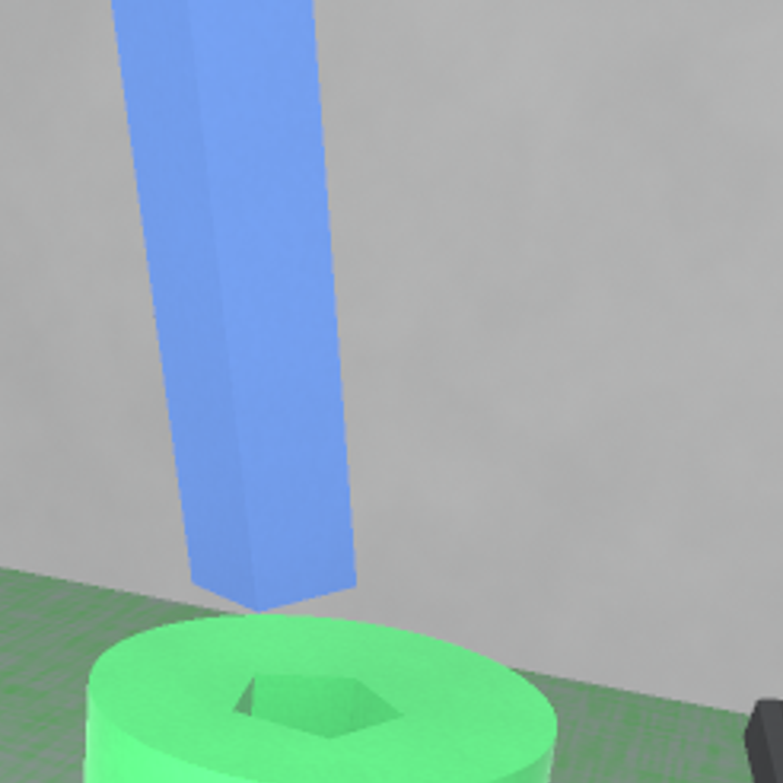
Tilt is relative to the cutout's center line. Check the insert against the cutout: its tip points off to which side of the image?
Right
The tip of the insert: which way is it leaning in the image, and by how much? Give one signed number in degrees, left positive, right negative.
-10.1°
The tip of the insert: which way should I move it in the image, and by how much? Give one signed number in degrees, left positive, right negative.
10.1°
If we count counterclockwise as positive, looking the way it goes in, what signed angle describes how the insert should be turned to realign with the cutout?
20.8°
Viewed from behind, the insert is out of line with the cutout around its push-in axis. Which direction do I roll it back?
Counterclockwise
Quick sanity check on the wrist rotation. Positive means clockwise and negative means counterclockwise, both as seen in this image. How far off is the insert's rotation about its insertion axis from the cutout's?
20.8°
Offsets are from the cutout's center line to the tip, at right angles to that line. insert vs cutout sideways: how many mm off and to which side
5 mm, left
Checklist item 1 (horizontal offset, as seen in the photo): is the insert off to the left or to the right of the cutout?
Left
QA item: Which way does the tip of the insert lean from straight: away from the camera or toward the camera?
The tip leans 8.4° away from the camera.
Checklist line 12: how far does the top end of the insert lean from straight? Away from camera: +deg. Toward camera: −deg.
-8.4°
